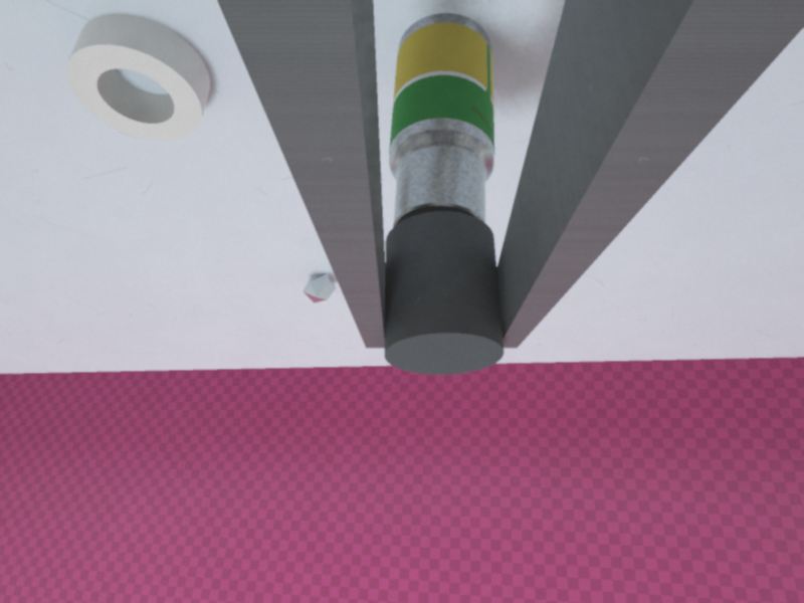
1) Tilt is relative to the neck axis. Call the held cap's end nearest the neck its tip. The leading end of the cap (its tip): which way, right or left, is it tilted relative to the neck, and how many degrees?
Left, 3.2°
